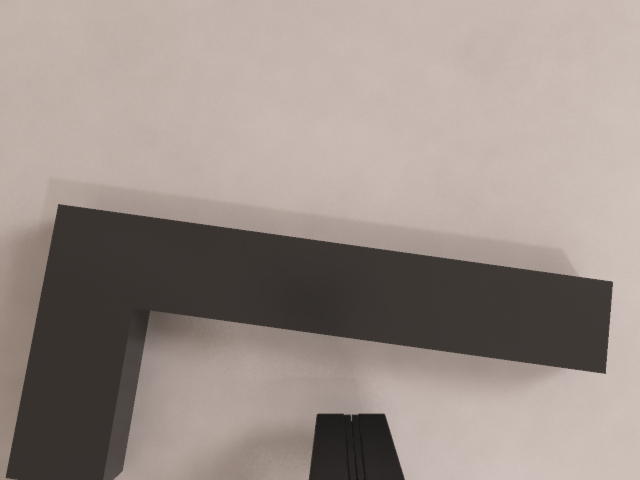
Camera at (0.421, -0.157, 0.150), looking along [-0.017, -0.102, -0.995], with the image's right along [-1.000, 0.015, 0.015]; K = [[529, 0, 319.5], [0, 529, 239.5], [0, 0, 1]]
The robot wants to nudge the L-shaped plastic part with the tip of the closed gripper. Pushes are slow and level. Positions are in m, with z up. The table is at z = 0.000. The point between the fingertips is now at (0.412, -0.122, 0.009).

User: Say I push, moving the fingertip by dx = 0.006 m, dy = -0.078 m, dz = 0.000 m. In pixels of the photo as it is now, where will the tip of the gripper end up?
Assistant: (321, 137)

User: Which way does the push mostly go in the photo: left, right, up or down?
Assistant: up

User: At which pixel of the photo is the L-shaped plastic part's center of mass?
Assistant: (271, 311)

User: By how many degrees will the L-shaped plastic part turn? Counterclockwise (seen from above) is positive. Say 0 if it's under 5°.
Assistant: 39
